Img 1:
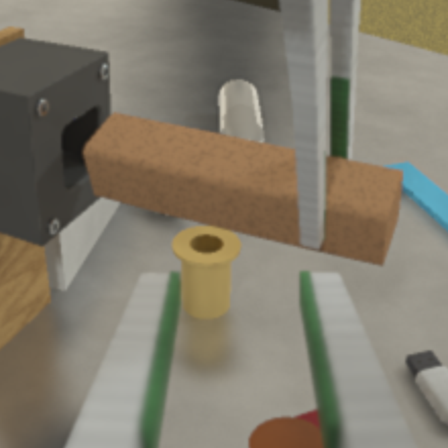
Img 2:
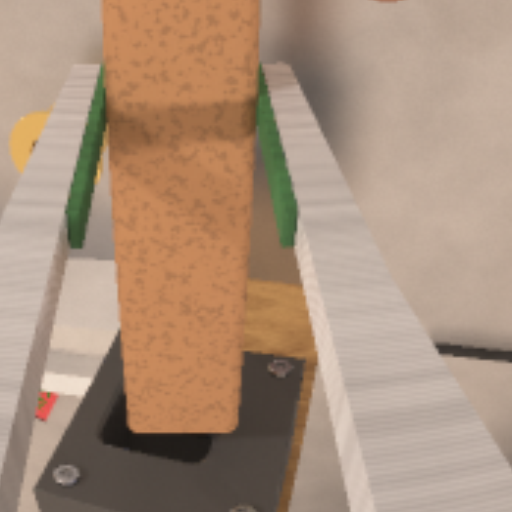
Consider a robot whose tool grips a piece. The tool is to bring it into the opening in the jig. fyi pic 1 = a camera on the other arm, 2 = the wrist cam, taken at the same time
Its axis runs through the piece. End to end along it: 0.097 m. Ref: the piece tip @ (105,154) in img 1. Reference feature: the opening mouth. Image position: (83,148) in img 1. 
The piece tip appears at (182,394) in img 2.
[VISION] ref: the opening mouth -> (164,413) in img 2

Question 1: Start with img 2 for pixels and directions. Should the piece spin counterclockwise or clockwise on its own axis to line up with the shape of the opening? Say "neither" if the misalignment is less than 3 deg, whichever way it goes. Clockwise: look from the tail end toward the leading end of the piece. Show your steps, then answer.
Across its leading end, its midline runs from (130,393) to (235,393)
Matched to the opening, that would run from (133,383) to (234,403)
So it's rolled about 16° counterclockwise
Answer: Clockwise
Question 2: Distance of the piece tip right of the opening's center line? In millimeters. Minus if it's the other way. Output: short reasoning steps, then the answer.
Leading end at (182,394), opening at (164,413)
Gap along the axis ≈ 12.3 mm
Pushed straight in, it lands at (183,426)
Its miss has a component of 17.9 px right
Scale that way ≈ 4.52 px/mm
Offset = 17.9 / 4.52 = 4.0 mm
Answer: 4.0
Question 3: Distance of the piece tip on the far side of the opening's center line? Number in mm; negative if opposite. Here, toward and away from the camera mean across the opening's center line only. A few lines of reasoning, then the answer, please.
Img 2: leading end at (182,394), opening at (164,413)
Img 1: leading end at (105,154), opening at (83,148)
Let g be the gap along the axis, d the offset away from img 2's camera, and s the offset to the right in img 2
s ≈ 4.0 mm
In img 2 it looks 4.1 mm out along the axis: 0.6 g + 0.8 d - 0.02 s = 4.1
In img 1 it looks 7.6 mm out along the axis: 0.86 g + 0.38 d - 0.35 s = 7.6
Solving: g = 12.2 mm, d = -3.9 mm
Answer: -3.9
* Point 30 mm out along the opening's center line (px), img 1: (159,166)
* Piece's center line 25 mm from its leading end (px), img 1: (171,169)
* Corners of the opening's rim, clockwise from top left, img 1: (61,129), (100,104), (103,165), (66,193)
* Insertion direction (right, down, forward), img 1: [-0.93, -0.17, 0.33]
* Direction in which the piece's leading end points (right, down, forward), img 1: [-0.93, -0.17, 0.33]
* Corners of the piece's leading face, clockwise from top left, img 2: (133,357), (232,357), (238,432), (127,432)
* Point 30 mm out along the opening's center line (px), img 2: (162,328)
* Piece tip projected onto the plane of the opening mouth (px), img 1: (75,146)
